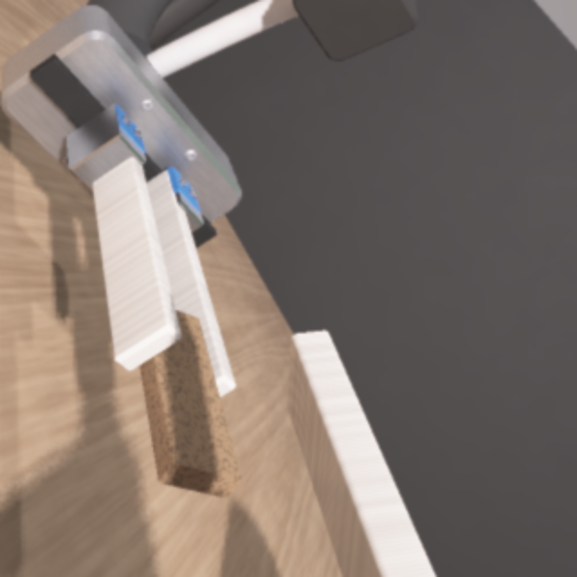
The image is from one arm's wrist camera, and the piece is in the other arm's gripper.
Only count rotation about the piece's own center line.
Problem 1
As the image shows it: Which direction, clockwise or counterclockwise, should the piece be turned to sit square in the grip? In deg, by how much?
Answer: Clockwise, 22 degrees

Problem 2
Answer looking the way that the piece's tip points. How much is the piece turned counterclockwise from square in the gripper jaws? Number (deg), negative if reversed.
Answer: -22

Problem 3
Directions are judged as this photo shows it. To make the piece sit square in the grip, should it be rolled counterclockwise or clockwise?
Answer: Clockwise

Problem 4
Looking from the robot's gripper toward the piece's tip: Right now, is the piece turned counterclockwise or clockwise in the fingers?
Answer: Clockwise
